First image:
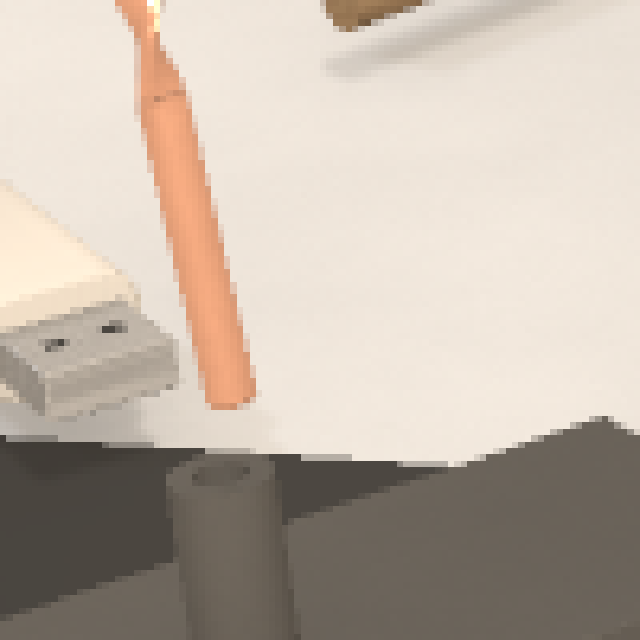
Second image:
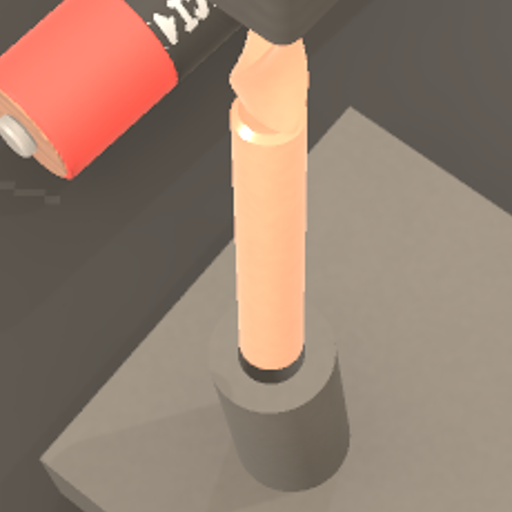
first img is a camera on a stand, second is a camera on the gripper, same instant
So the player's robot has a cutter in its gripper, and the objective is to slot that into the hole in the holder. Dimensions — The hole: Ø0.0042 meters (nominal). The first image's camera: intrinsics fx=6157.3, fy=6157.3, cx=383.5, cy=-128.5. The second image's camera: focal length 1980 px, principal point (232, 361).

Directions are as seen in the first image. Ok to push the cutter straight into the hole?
No. Tilt the cutter's back end 4.5° to the right and 7.8° toward the viewer, pivoting on its bottom. Move the cutter 1.7 mm to the left. Then slide it straight in.
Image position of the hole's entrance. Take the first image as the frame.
(220, 474)
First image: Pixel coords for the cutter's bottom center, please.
(233, 403)
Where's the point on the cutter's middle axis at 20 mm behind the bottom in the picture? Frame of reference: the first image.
(170, 137)
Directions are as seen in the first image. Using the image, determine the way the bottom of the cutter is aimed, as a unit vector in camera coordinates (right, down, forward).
[0.22, 0.96, 0.17]
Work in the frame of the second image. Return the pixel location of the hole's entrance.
(271, 352)
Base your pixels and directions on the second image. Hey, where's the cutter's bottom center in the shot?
(271, 344)
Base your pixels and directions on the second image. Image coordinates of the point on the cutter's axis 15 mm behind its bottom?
(269, 203)
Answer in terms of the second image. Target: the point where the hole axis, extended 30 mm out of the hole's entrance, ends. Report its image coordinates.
(214, 121)
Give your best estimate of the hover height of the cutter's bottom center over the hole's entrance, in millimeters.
5.4
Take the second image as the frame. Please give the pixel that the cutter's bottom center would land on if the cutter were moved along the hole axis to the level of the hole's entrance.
(279, 377)
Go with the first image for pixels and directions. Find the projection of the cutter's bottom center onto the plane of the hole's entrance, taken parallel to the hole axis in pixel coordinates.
(243, 472)
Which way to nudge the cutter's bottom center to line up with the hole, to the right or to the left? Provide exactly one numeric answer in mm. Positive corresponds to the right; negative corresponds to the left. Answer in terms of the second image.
-0.1
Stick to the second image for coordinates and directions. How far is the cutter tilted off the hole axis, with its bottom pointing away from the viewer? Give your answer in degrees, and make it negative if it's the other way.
-6.3
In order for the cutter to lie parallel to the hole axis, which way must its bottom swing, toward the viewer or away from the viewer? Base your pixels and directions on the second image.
Away
